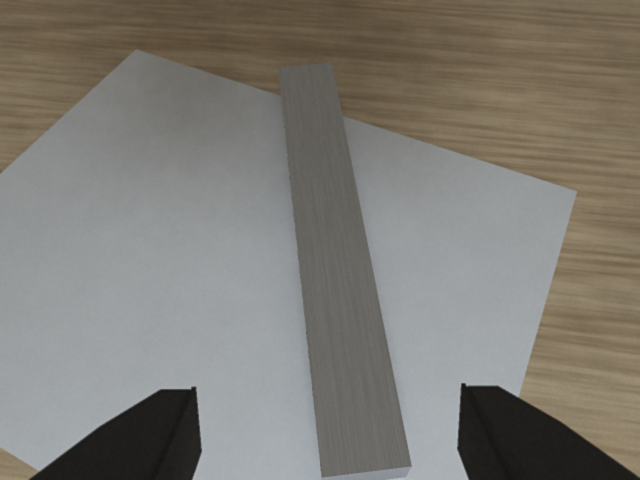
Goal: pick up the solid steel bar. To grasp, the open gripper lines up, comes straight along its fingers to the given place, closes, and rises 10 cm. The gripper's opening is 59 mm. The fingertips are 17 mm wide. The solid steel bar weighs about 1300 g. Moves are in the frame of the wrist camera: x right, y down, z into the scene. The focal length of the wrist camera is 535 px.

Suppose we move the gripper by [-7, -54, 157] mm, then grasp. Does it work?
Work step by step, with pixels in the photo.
Open fingertips: [253, 215] and [366, 213]
Their height above the table: 13 mm
Way in: clear.
The fingers overlap it by 21 mm from their tips.
Width at the pads: 35 mm
Once gripped, the pads press on it head-on.
Weight: about 1300 g
Center of mass: [328, 228]
The pads can hold that.
Answer: Yes.

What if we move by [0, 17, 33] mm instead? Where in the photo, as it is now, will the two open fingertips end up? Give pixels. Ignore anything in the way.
[226, 438] and [429, 436]

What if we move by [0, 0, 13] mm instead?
[210, 402] and [445, 399]

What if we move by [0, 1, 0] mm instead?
[199, 422] and [458, 419]

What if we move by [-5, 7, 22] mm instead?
[197, 416] and [417, 414]

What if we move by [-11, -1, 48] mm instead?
[198, 366] and [384, 364]

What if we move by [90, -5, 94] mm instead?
[473, 328] and [620, 326]

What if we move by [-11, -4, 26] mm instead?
[179, 373] and [392, 370]
